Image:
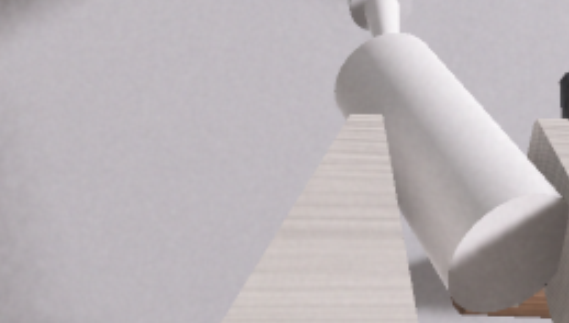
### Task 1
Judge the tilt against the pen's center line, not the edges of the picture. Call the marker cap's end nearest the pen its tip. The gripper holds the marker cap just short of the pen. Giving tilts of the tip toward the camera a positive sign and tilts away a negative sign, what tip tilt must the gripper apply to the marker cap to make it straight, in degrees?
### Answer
+4°

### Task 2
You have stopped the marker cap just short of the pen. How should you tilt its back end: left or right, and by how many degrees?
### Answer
Left, 18°

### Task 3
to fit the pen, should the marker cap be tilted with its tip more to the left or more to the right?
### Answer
right

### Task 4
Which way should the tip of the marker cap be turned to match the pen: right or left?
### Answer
Right

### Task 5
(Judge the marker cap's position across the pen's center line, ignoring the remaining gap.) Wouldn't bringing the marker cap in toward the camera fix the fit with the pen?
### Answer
Yes

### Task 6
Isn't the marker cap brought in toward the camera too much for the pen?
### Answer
No

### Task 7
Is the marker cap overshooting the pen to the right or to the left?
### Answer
left

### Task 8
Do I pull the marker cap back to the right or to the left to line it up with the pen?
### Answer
right

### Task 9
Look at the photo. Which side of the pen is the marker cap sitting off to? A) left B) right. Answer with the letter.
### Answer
A
